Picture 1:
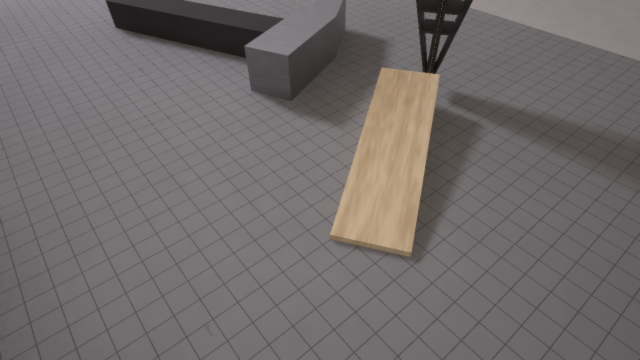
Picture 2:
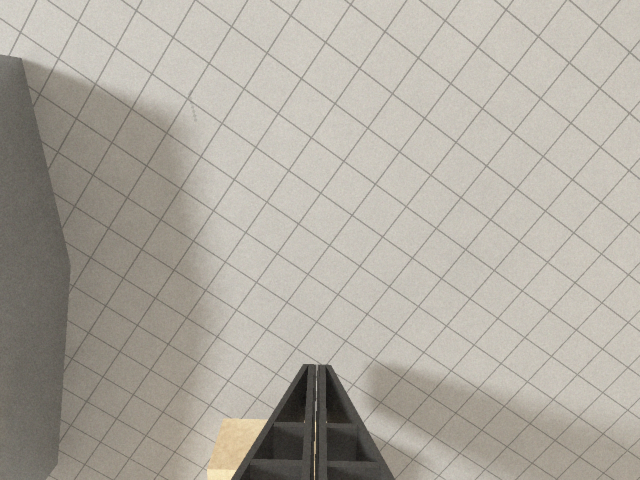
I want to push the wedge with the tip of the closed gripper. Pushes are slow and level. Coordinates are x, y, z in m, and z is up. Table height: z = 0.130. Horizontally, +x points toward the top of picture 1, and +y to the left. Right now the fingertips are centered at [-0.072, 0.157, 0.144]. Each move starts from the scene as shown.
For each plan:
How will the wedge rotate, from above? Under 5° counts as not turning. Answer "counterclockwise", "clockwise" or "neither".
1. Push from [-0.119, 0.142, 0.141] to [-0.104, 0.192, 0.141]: counterclockwise
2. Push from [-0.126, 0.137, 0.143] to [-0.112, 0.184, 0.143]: counterclockwise
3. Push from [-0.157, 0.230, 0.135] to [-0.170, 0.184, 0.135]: counterclockwise
